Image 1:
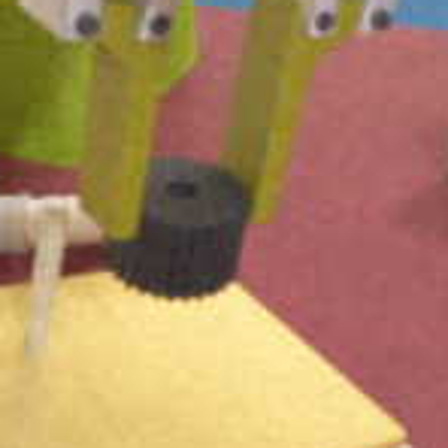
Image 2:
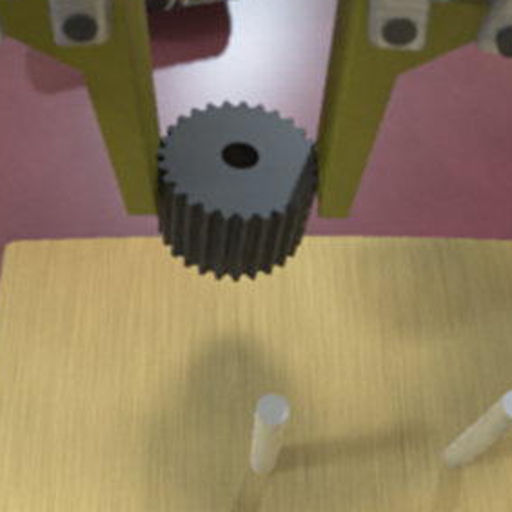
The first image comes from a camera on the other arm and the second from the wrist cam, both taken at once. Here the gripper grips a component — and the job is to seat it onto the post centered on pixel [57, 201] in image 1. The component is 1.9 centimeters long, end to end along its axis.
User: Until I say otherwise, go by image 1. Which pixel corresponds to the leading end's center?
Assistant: (170, 262)

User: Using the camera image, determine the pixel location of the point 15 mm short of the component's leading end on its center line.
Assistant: (179, 204)

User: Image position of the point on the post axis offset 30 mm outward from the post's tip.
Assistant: (75, 82)

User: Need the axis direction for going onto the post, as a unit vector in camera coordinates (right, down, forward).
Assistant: [-0.19, 0.91, 0.37]

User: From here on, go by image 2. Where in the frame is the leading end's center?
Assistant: (230, 220)

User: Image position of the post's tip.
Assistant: (272, 409)

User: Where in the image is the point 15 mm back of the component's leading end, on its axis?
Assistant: (238, 168)

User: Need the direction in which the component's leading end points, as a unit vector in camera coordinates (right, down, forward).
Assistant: [-0.10, 0.46, 0.89]

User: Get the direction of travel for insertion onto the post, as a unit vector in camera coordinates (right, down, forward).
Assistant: [0.00, 0.38, 0.92]

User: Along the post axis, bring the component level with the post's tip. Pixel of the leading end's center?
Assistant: (230, 228)

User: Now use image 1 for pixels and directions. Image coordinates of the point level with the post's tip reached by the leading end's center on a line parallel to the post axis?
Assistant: (167, 275)

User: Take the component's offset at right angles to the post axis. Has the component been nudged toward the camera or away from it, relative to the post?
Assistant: Toward it

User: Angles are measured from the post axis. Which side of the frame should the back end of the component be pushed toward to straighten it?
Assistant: Right

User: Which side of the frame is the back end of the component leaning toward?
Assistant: Left

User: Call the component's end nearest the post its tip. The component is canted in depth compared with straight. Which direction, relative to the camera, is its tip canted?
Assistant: Away from the camera
